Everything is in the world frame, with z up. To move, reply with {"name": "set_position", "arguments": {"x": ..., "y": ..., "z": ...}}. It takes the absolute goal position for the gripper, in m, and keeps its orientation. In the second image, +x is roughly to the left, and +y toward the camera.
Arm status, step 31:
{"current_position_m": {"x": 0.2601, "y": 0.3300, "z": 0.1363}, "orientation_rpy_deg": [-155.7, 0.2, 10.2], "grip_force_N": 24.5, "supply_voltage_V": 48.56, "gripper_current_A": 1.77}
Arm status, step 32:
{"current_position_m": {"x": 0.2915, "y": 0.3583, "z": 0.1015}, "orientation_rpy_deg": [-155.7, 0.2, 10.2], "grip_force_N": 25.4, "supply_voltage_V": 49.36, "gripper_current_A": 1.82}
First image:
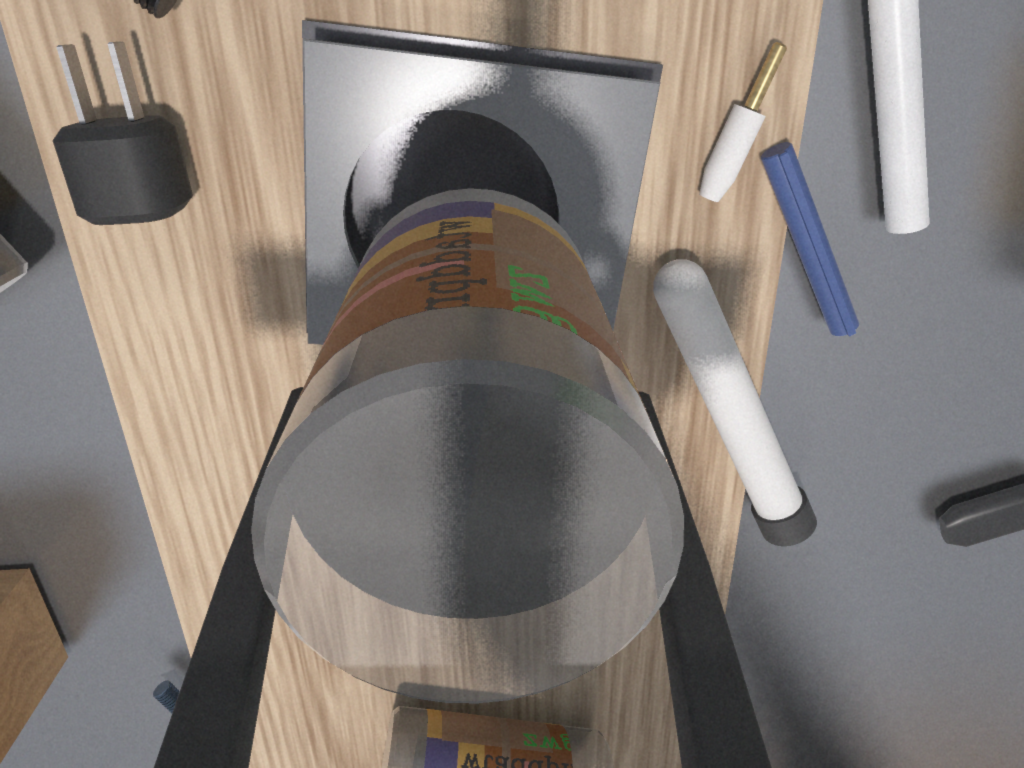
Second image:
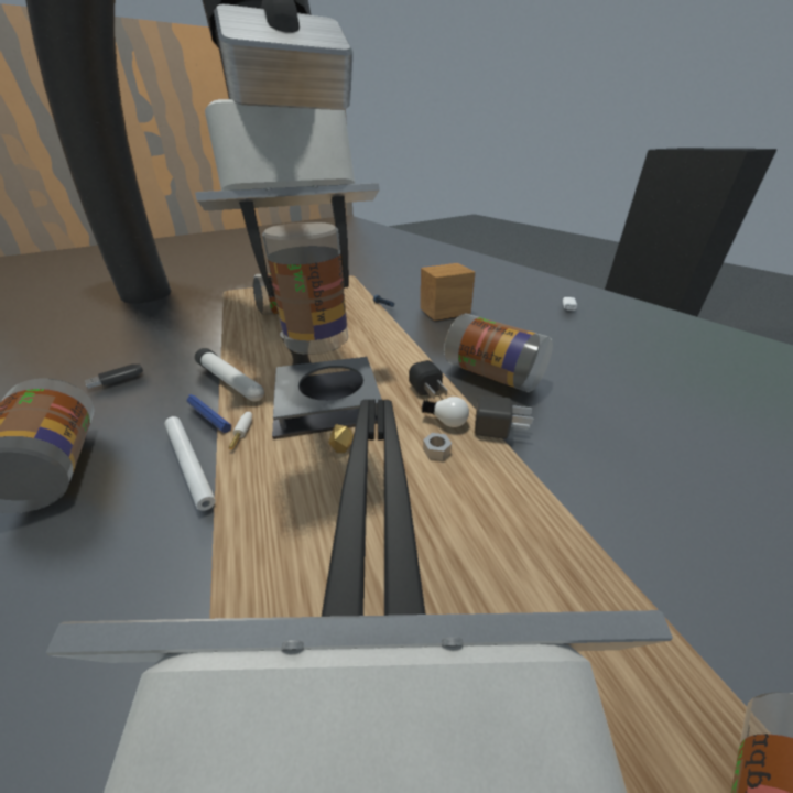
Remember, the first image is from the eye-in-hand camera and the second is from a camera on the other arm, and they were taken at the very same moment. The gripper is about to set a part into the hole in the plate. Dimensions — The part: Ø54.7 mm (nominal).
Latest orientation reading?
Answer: [-155.7, 0.2, 10.2]

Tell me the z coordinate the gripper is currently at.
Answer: 0.1015

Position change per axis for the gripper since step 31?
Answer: {"x": 0.0314, "y": 0.0283, "z": -0.0348}

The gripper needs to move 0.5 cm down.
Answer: {"name": "set_position", "arguments": {"x": 0.2915, "y": 0.3583, "z": 0.0965}}
